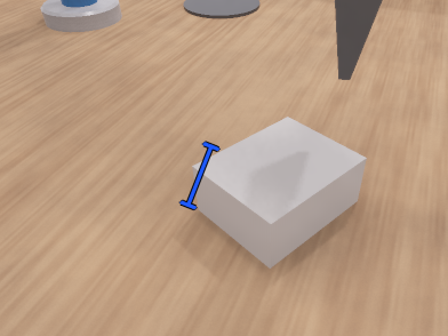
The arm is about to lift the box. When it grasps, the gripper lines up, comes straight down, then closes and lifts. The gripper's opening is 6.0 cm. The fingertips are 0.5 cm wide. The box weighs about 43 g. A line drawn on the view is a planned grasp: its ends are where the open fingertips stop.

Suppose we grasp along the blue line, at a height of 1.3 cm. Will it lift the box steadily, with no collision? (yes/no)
no
